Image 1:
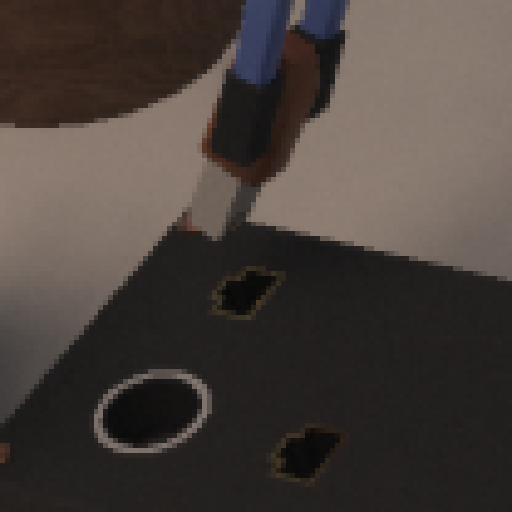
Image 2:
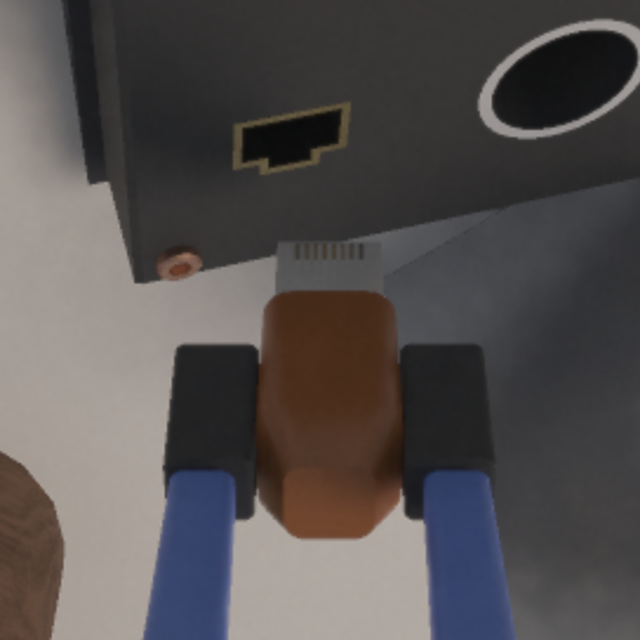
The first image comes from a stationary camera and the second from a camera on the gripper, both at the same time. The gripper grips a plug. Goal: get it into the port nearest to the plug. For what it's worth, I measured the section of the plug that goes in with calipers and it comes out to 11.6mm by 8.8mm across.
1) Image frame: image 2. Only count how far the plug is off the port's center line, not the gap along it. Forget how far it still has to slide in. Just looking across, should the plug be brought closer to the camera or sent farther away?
closer

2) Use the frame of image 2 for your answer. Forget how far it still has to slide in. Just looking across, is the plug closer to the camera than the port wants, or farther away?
farther away

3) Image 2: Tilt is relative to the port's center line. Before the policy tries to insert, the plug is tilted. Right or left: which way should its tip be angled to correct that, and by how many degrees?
Left, 10 degrees

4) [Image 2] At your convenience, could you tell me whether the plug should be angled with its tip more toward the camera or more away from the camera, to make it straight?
Toward

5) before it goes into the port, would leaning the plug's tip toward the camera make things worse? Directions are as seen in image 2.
no

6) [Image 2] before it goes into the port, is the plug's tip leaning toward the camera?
no
